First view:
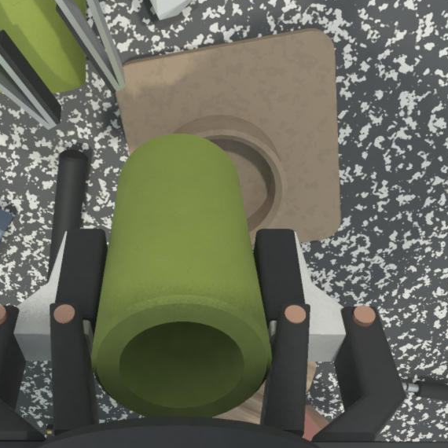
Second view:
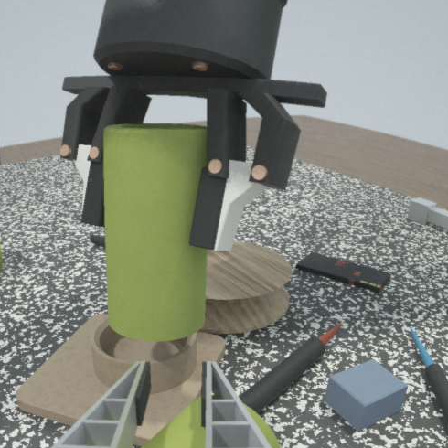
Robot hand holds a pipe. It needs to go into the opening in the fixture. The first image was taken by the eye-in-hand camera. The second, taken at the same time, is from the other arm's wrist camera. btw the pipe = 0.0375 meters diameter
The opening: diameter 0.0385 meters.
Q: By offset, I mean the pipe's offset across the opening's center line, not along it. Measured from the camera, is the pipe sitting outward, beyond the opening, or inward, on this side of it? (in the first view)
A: Inward
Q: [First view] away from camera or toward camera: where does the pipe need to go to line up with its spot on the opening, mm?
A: away from camera, 10 mm
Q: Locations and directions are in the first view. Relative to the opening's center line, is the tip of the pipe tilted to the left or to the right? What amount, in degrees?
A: 1 degree left
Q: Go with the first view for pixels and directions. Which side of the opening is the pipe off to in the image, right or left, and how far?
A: Left, 13 mm
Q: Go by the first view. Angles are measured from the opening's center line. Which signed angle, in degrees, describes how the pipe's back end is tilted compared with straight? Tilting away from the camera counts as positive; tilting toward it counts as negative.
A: +5°
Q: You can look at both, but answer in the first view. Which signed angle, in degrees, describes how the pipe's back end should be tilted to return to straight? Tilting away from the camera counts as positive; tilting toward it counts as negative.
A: -5°
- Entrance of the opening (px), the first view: (219, 195)
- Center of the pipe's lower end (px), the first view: (178, 190)
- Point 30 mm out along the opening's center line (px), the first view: (224, 238)
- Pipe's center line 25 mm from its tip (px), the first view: (179, 235)
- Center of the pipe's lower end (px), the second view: (156, 318)
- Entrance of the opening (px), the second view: (143, 333)
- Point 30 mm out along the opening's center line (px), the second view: (139, 270)
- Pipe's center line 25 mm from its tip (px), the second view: (156, 257)
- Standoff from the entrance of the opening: 16 mm
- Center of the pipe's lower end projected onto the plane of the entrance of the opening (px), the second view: (158, 352)
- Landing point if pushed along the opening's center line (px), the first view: (179, 170)
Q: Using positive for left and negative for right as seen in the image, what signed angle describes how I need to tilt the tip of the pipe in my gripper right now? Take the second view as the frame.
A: -2°
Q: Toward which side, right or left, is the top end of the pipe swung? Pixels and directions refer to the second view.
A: right
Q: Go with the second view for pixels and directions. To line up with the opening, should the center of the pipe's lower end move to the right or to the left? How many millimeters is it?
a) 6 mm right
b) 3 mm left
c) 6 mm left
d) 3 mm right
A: c
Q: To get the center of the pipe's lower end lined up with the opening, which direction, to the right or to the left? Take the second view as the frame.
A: Left
